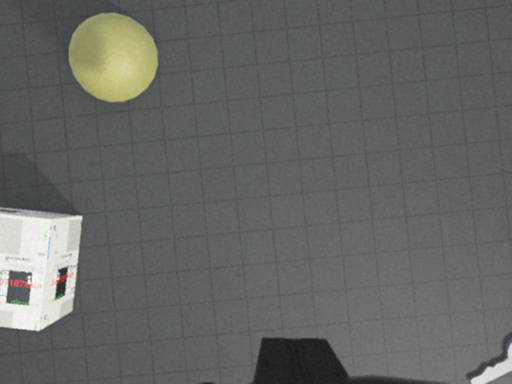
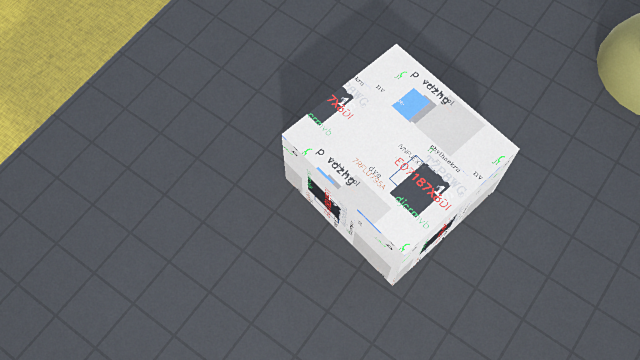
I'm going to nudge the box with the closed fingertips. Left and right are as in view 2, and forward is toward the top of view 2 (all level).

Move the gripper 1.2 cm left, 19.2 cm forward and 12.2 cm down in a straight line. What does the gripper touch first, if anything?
Nothing
